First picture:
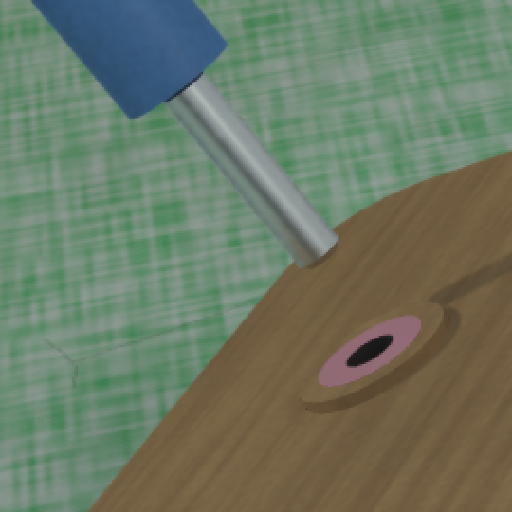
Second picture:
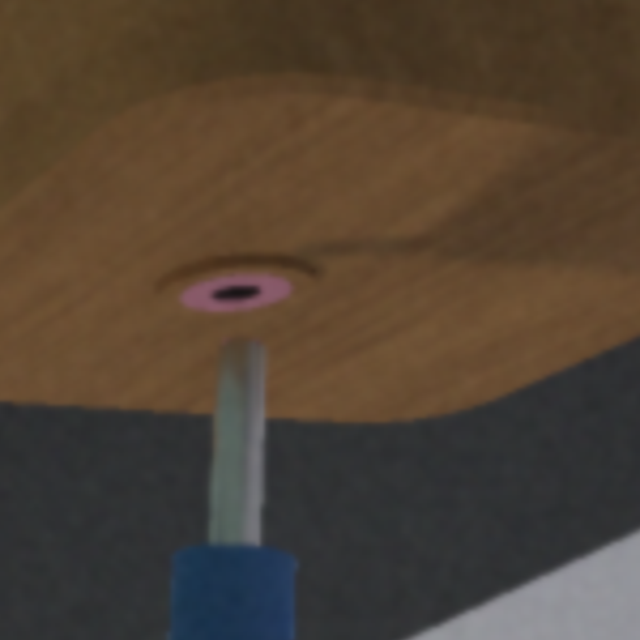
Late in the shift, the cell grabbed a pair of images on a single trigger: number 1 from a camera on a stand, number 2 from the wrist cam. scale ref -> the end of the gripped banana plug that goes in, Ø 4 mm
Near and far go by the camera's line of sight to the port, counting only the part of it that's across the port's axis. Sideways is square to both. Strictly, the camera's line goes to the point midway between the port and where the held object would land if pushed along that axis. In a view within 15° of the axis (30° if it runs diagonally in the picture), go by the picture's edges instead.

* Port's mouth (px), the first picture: [370, 351]
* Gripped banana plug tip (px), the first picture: [323, 257]
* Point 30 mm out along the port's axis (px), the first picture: [161, 27]
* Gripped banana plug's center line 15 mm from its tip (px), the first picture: [203, 111]
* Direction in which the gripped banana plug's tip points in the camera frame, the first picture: [0.56, 0.74, 0.37]
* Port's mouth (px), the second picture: [236, 292]
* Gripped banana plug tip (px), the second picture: [241, 341]
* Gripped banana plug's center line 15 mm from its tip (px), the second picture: [235, 522]
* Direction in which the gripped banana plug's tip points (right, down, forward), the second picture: [0.04, -0.98, 0.18]
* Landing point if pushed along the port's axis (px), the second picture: [234, 265]
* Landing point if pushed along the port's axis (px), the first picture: [364, 321]
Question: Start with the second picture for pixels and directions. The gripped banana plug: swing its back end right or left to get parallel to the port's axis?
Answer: Right
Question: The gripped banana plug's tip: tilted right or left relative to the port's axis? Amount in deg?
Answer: 7° right
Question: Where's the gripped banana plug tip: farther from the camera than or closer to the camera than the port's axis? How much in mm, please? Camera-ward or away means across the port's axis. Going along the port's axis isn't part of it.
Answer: 7 mm closer
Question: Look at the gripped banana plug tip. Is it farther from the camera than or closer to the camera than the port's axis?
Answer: Closer
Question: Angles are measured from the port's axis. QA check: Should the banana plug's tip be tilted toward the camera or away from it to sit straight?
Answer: The tip should be tilted 4° toward the camera.
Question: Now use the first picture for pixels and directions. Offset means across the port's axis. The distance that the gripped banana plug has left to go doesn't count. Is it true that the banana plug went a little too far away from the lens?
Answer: Yes
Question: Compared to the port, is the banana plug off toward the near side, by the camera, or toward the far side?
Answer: Toward the far side, 7 mm.
